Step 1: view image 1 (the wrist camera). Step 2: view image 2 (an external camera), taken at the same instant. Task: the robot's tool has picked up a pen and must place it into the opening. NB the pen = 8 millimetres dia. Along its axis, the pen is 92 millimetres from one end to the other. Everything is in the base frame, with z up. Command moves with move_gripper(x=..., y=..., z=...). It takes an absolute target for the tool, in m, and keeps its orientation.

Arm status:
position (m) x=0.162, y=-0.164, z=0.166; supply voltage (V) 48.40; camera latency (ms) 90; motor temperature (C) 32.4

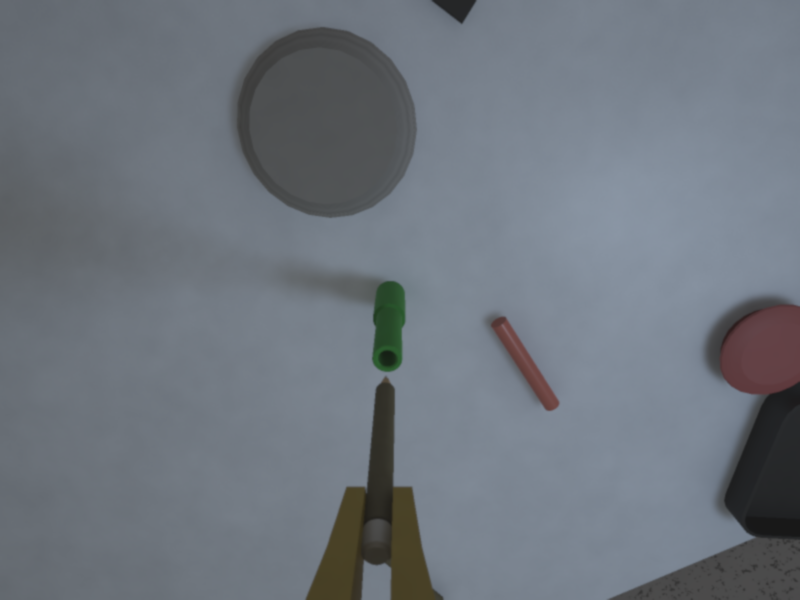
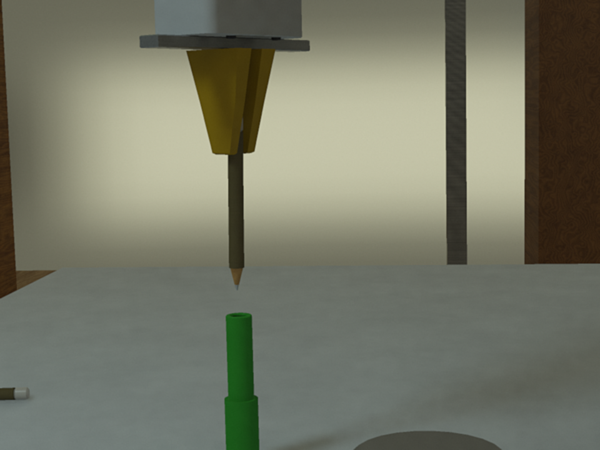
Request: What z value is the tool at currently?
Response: 0.166 m

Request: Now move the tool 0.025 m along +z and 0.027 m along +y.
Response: move_gripper(x=0.162, y=-0.137, z=0.191)
